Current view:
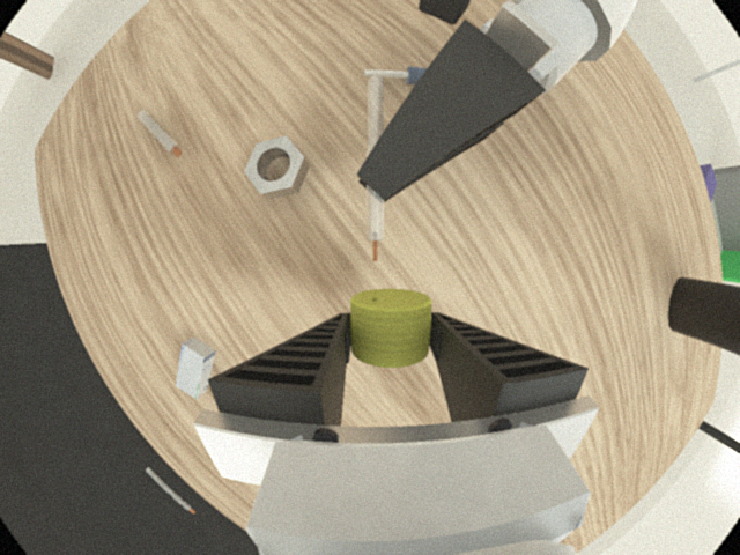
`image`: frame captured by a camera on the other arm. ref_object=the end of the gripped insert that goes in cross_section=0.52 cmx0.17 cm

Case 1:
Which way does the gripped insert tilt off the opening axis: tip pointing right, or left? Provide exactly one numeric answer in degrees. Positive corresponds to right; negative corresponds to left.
0
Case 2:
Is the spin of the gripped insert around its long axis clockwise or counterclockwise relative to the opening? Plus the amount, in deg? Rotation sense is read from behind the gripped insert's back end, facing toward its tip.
Unclear from this view: probably between 10° clockwise and 30° counterclockwise. A closer look or another angle would help.
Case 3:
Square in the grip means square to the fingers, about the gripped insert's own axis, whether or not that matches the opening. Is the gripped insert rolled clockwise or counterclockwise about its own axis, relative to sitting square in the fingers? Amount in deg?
Unclear from this view: probably between 33° clockwise and 7° counterclockwise. A closer look or another angle would help.
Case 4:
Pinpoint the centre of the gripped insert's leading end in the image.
(375, 260)
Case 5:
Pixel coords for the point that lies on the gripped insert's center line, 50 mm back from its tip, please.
(375, 134)
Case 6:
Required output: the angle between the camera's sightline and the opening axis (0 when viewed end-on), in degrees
75°
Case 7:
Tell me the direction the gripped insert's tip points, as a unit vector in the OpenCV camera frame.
[-0.01, 0.99, 0.17]
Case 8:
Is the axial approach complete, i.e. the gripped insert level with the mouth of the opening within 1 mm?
no
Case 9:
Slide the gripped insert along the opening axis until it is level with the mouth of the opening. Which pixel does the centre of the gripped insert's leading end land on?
(374, 299)
